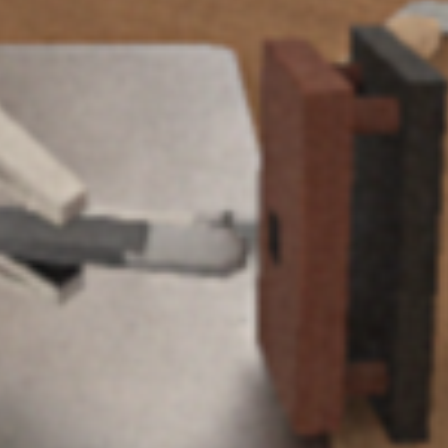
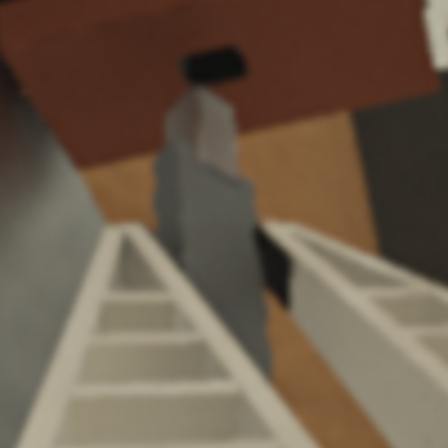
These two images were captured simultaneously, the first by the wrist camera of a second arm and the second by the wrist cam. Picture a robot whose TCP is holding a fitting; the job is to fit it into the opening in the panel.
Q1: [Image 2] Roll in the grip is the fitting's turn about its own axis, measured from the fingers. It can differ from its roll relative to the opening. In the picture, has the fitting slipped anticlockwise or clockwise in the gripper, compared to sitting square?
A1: clockwise

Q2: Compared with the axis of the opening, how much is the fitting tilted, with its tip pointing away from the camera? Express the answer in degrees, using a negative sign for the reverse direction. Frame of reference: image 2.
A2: 22

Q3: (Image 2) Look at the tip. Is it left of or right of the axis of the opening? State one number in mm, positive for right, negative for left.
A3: -2.7

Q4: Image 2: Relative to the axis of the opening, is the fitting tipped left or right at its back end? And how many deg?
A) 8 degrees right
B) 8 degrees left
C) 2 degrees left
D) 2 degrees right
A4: C

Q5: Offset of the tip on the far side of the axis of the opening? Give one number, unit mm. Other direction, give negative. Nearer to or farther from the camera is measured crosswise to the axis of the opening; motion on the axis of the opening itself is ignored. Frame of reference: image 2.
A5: 0.3
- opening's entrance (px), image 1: [274, 237]
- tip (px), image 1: [244, 255]
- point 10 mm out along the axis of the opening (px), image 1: [210, 241]
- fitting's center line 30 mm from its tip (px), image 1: [55, 237]
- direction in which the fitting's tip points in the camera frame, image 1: [0.99, 0.09, -0.08]
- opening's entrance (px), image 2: [214, 67]
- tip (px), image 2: [198, 101]
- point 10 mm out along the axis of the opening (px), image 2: [224, 133]
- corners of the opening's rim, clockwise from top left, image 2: [178, 58], [236, 44], [248, 76], [192, 89]
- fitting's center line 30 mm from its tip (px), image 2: [209, 258]
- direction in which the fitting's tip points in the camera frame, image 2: [0.13, -0.65, 0.75]
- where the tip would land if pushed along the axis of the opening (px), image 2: [193, 72]
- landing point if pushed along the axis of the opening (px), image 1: [274, 253]

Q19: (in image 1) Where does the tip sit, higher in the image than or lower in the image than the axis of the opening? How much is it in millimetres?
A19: lower, 2.5 mm
